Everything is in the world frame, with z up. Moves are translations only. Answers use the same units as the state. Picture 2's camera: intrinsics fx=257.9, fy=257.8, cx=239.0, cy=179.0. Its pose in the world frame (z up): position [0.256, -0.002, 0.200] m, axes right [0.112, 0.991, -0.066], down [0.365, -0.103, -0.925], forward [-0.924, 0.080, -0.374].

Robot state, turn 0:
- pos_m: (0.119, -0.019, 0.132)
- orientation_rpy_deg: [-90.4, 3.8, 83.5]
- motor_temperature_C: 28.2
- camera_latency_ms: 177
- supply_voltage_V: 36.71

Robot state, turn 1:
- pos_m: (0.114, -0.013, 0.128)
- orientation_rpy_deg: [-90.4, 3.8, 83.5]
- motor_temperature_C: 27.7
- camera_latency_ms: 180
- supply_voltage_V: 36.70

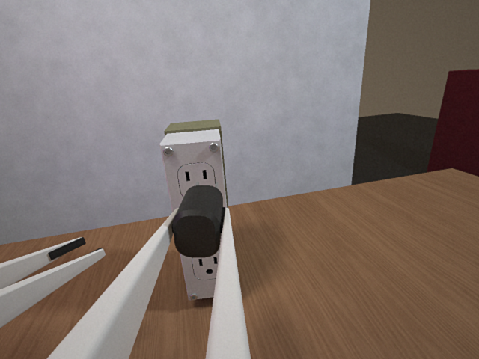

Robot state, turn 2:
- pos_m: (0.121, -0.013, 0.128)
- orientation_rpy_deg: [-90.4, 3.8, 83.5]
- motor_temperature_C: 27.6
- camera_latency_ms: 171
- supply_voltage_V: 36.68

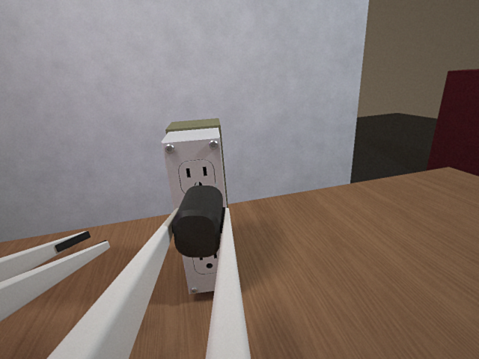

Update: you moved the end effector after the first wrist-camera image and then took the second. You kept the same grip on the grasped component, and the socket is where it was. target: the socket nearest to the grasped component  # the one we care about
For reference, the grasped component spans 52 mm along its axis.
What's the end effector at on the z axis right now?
0.128
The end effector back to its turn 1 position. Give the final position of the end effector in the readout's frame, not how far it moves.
(0.114, -0.013, 0.128)
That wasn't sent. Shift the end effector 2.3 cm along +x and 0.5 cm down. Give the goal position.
(0.144, -0.013, 0.123)
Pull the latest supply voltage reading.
36.68 V
